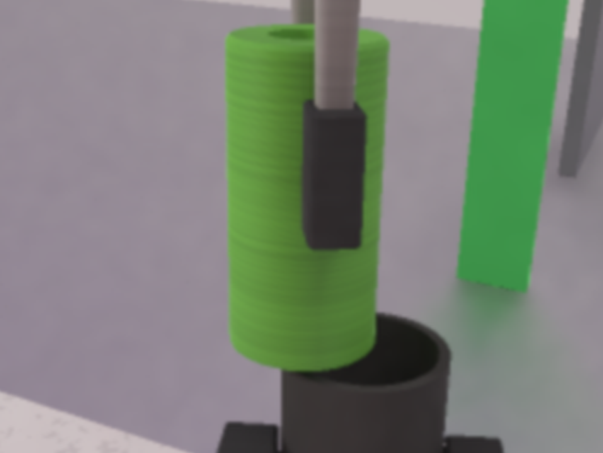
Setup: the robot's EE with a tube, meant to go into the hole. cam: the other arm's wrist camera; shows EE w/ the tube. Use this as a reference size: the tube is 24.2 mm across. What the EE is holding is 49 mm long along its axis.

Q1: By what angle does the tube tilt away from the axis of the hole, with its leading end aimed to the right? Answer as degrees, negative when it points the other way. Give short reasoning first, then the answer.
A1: Leading end at (302, 334)
30 mm back along its center line: (305, 161)
If it were straight, that would be at (305, 161)
The difference has a component of 0.0 px to the right
At about 6.46 px/mm, that's 0.0 / 6.46 = 0.0 mm
Its tail end leans asin(0.0 / 30) = 0° that way
So: 0
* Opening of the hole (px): (365, 348)
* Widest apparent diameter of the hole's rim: 148 px
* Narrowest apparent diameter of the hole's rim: 70 px
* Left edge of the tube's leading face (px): (230, 332)
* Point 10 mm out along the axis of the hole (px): (368, 294)
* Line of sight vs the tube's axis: 63°
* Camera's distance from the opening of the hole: 14.9 cm
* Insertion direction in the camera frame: [-0.02, 0.93, 0.36]
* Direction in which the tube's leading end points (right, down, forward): [-0.02, 0.93, 0.36]
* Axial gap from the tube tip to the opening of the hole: 2.8 mm
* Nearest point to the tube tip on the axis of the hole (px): (366, 333)
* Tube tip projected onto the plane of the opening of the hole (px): (301, 349)
